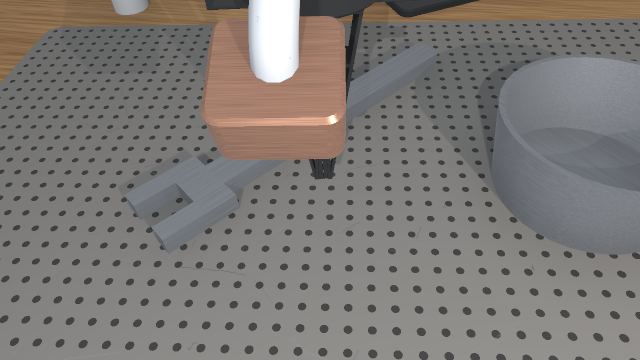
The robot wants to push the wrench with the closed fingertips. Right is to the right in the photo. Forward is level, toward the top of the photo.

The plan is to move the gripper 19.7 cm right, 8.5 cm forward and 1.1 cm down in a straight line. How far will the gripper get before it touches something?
About 10.7 cm
